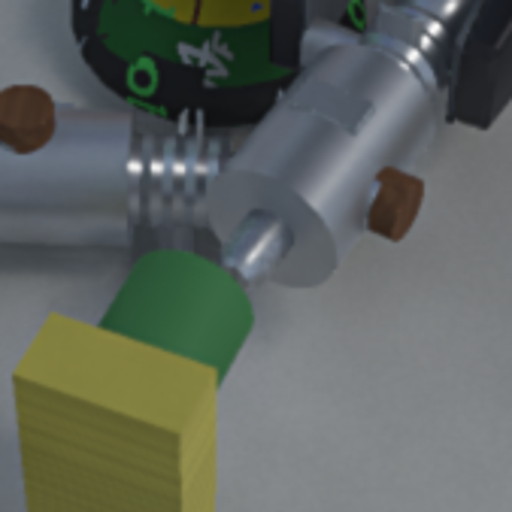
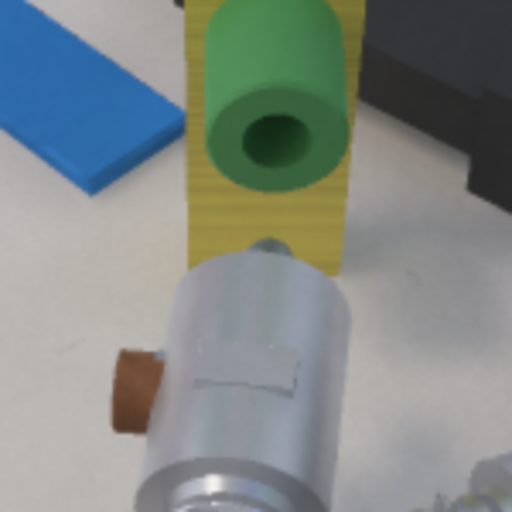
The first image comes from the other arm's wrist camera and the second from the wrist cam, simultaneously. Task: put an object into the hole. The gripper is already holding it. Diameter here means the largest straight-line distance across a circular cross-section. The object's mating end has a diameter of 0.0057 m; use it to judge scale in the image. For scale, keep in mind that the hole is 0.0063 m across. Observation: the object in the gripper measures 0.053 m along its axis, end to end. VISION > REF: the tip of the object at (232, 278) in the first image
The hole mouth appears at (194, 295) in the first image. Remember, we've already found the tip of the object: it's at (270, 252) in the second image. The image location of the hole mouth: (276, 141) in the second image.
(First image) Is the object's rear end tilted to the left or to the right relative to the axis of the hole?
right
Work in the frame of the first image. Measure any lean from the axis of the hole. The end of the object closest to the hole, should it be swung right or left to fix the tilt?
It should be swung right.
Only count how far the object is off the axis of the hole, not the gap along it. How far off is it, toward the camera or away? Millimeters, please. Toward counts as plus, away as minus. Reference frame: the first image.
-5.2 mm
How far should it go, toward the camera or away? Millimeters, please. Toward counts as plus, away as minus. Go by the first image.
+5.2 mm
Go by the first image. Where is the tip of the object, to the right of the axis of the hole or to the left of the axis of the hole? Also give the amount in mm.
2.4 mm right
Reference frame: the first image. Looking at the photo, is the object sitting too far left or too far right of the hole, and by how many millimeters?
Too far right, 2.4 mm
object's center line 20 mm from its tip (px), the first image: (328, 156)
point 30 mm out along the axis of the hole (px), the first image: (310, 97)
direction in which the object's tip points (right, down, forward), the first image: [-0.51, 0.68, -0.53]
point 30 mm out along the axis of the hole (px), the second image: (285, 401)
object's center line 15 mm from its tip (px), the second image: (251, 380)
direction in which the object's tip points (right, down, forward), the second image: [0.13, -0.83, 0.55]
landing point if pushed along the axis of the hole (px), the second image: (268, 189)
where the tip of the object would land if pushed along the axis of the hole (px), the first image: (199, 334)
